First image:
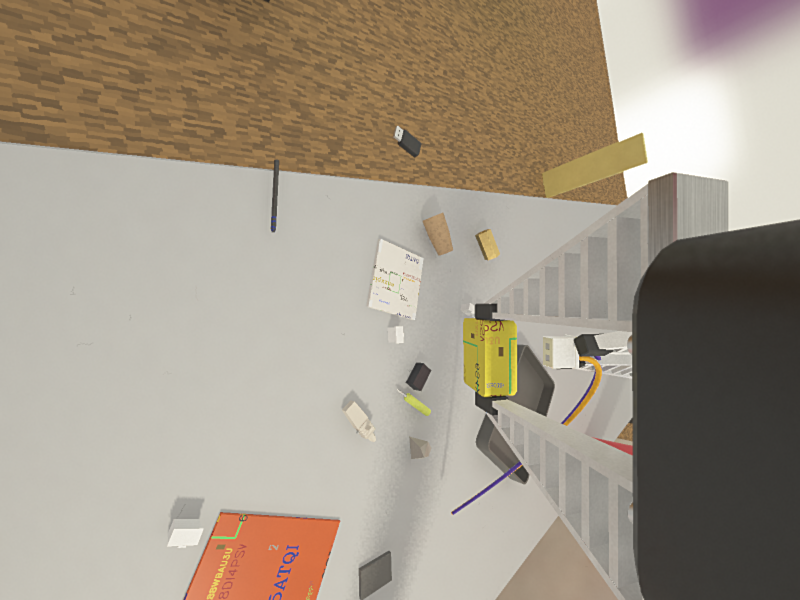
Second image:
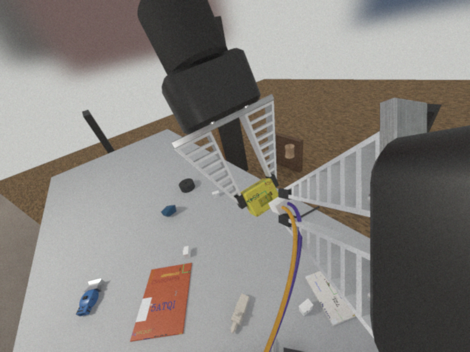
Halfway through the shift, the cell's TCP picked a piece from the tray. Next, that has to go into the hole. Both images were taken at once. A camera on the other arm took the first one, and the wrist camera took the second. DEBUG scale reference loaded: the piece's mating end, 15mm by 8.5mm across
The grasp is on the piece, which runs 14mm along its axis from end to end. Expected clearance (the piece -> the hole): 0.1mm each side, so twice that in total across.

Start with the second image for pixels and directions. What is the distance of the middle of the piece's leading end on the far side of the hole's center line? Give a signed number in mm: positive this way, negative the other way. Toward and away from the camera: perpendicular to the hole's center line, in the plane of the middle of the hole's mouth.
-1
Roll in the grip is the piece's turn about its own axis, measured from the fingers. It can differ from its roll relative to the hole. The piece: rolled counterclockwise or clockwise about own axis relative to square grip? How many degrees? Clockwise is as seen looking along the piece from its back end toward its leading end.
Counterclockwise, 29°
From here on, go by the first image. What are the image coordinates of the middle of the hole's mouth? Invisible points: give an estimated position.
[501, 351]
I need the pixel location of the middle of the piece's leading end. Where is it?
[547, 352]
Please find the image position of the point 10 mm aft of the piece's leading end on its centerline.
[565, 351]
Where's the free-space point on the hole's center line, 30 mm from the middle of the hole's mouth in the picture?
[555, 349]
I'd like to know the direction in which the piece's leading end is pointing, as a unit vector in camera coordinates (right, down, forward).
[-0.99, 0.00, -0.15]
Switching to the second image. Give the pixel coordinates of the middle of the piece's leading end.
[276, 203]
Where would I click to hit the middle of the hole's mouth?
[265, 199]
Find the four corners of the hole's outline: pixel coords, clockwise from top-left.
[257, 200], [269, 192], [273, 199], [261, 207]
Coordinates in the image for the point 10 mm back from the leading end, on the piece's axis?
[282, 204]
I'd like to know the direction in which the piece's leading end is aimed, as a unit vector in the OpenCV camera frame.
[-0.29, 0.00, 0.96]
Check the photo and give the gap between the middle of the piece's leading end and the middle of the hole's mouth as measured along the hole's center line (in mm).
25 mm
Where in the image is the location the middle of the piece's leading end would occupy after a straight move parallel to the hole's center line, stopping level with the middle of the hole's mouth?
[264, 199]
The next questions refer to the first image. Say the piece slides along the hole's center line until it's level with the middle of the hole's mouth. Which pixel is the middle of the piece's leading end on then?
[501, 353]
